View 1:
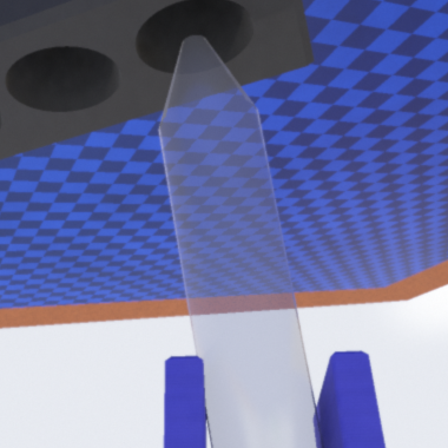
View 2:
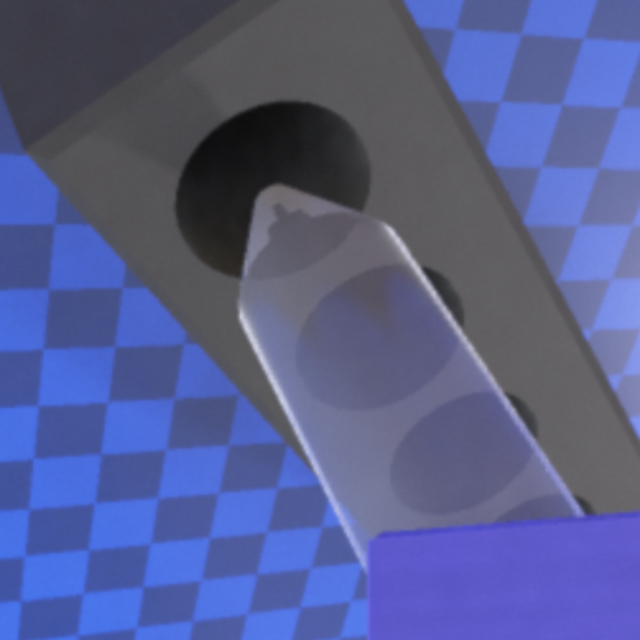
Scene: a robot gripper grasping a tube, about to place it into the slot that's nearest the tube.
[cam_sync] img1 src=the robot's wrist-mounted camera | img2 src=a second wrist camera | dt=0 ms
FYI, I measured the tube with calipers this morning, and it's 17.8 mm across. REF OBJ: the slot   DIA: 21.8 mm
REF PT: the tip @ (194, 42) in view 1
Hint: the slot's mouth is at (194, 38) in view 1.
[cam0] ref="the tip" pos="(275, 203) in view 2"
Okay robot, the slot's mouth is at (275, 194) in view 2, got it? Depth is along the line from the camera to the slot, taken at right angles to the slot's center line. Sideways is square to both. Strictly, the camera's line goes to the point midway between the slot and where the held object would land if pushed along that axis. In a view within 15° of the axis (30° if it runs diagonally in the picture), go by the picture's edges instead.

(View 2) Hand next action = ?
It's lined up and straight, so slide it straight in.
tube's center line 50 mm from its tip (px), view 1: (242, 311)
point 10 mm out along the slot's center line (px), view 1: (204, 88)
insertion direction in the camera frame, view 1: [-0.16, -0.97, 0.18]
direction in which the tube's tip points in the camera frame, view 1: [-0.16, -0.97, 0.18]
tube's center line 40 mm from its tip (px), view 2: (416, 446)
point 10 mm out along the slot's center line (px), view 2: (305, 246)
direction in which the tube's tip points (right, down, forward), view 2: [-0.38, -0.66, 0.65]
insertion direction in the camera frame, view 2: [-0.38, -0.66, 0.65]
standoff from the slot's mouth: 1 mm
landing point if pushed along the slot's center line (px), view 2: (272, 198)
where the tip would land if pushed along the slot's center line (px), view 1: (193, 37)

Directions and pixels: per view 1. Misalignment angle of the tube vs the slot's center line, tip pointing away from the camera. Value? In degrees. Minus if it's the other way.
0
